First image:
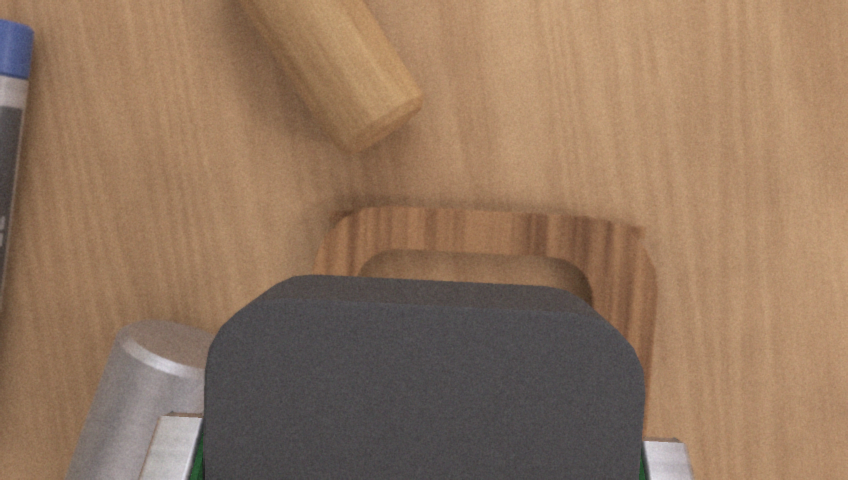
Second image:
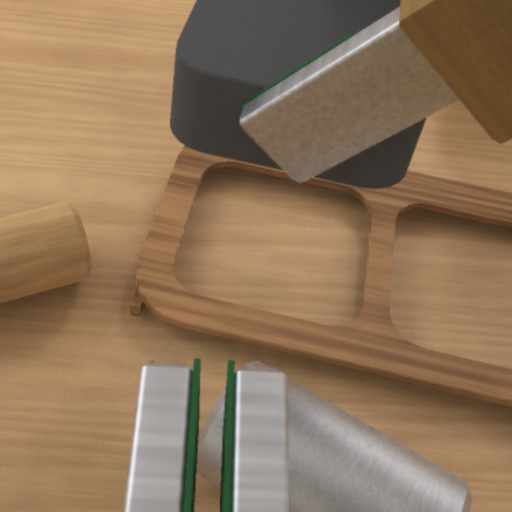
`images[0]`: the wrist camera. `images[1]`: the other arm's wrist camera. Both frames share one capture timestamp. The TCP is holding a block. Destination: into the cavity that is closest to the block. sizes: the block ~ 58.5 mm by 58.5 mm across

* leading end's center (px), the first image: [420, 454]
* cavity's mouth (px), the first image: [468, 371]
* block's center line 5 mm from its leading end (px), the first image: [420, 466]
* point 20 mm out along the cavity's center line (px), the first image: [469, 395]
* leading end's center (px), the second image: [297, 98]
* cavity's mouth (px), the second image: [277, 236]
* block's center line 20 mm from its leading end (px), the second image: [311, 33]
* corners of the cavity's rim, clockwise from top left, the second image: [208, 155], [374, 192], [361, 333], [164, 286]
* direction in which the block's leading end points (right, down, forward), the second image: [-0.10, 0.73, 0.67]
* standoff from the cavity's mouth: 63.8 mm
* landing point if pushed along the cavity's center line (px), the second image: [263, 253]
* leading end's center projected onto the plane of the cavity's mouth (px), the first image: [435, 356]

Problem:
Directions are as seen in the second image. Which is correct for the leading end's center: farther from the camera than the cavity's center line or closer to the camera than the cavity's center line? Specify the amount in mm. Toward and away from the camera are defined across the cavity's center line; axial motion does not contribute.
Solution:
closer, 8.6 mm

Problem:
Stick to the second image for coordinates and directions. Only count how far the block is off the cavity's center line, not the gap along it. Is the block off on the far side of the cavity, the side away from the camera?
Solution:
No

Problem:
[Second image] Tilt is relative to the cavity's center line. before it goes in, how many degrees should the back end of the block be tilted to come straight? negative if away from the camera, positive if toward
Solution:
+2°

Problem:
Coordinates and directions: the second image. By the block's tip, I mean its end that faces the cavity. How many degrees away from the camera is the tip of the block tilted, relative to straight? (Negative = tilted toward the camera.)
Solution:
-2°

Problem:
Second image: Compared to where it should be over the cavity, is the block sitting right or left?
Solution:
left

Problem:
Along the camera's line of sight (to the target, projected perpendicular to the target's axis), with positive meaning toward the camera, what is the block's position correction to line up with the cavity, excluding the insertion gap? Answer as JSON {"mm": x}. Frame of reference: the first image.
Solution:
{"mm": -3.1}

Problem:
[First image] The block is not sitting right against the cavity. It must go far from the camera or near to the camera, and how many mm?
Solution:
Far from the camera, by 3.1 mm.
